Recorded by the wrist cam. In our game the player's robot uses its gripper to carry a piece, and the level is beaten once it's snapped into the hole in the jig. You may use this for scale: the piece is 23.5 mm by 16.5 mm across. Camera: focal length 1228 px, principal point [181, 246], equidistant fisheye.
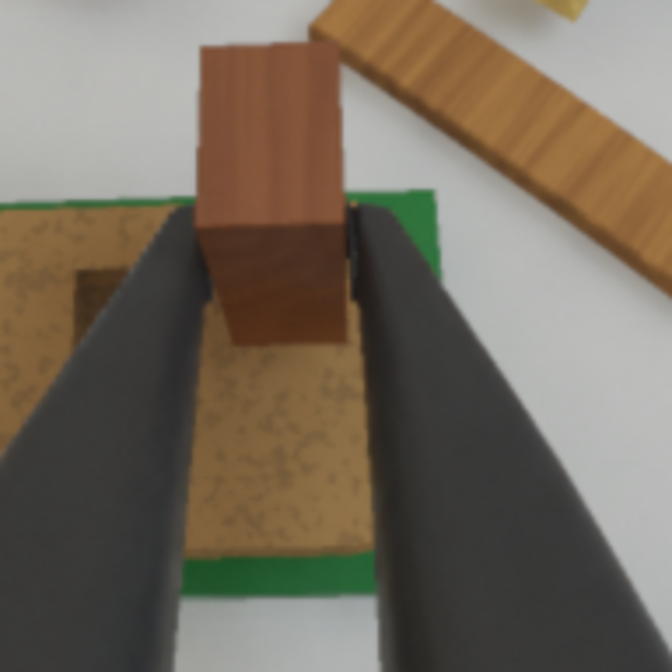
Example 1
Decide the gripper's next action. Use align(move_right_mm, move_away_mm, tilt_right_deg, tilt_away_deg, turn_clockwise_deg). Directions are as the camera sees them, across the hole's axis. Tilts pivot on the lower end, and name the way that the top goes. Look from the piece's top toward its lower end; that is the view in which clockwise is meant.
align(-26.4, -2.1, 3, 0, -1)
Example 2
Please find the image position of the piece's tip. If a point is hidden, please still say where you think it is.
[291, 269]
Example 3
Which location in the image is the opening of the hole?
[127, 340]
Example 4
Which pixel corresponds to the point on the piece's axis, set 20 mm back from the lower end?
[282, 216]
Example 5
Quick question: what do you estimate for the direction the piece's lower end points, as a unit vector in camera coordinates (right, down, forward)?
[0.14, 0.37, 0.92]
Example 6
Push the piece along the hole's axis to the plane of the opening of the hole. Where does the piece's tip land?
[291, 291]
